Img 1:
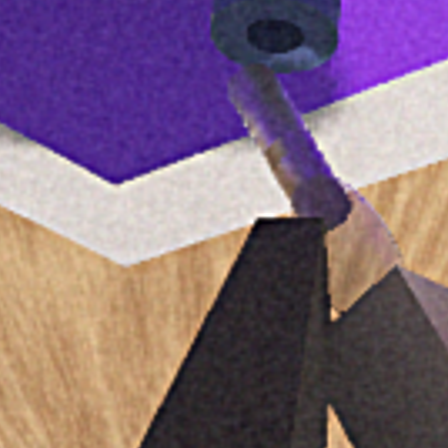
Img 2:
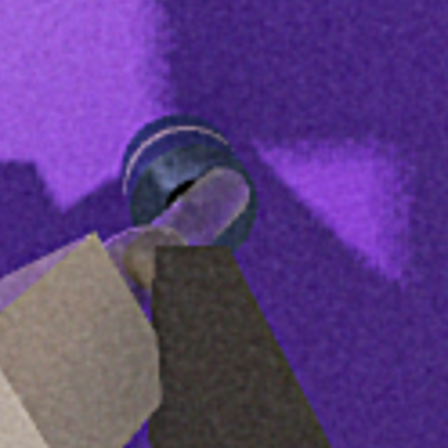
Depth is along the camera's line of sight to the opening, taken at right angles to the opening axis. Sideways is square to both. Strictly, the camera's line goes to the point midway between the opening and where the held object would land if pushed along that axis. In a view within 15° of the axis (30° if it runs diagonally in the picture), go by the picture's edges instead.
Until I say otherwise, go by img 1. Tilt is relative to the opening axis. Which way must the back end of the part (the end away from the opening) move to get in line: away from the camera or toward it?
Away from the camera
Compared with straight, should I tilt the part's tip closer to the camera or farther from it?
Closer to the camera.
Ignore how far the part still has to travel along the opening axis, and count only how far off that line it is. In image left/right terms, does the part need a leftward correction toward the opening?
No
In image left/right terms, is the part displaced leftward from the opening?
Yes
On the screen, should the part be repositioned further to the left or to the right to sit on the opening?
It should be repositioned further to the right.
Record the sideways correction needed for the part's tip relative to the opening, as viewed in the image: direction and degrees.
Right, 26°
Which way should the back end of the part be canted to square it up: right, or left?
It should be canted left.
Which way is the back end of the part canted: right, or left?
It's canted right.
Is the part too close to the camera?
No.
